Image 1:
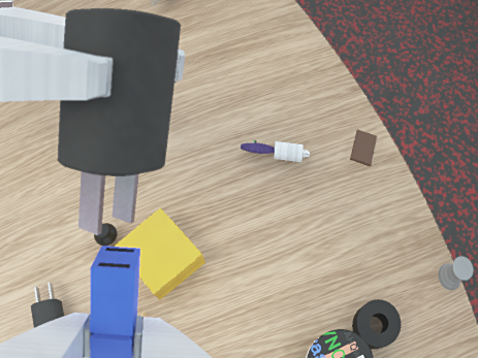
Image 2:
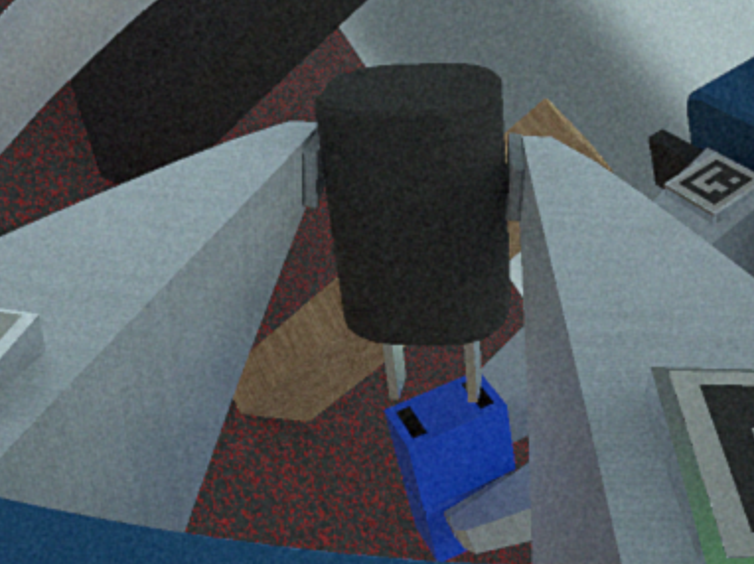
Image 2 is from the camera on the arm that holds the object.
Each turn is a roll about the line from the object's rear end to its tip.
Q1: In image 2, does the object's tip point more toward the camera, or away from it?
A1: Away
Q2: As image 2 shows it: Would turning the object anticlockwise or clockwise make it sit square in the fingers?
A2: Anticlockwise
